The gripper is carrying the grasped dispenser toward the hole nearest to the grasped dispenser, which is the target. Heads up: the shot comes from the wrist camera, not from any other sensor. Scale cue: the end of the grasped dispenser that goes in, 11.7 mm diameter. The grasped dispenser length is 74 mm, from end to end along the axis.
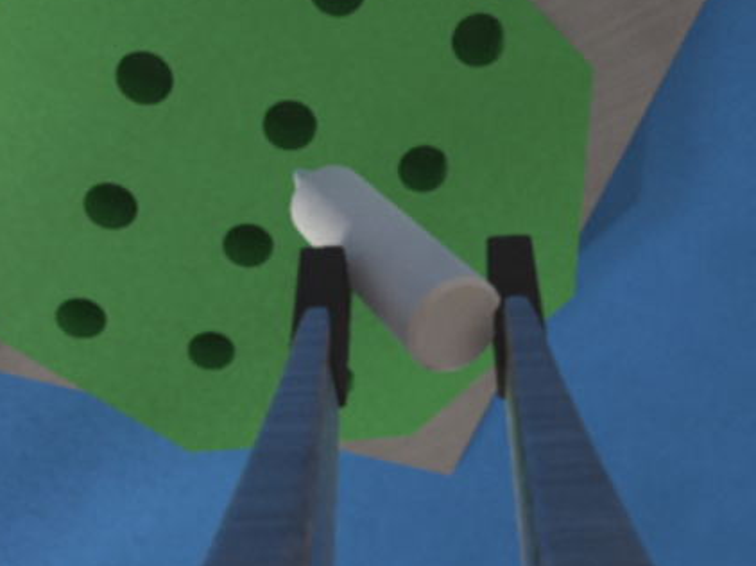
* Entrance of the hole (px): (289, 125)
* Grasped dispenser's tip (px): (298, 173)
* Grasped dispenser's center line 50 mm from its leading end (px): (392, 264)
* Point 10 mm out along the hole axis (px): (288, 140)
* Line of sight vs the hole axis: 21 degrees
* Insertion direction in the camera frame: [-0.10, -0.47, 0.88]
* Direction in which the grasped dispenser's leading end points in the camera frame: [-0.44, -0.37, 0.82]
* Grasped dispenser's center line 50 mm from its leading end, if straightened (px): (292, 294)
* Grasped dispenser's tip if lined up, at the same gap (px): (284, 194)
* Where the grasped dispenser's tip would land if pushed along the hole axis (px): (301, 108)
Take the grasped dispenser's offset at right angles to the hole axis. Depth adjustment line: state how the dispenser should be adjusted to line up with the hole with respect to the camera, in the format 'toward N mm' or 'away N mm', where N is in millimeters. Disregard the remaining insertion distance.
away 5.2 mm
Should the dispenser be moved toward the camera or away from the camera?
away from the camera
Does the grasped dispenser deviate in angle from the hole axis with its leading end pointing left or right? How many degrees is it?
Left, 20 degrees
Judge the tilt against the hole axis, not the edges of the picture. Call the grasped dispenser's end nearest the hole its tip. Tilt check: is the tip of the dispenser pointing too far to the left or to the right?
left
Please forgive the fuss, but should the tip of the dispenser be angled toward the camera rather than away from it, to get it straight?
Yes
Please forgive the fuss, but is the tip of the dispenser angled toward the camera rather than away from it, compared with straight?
No
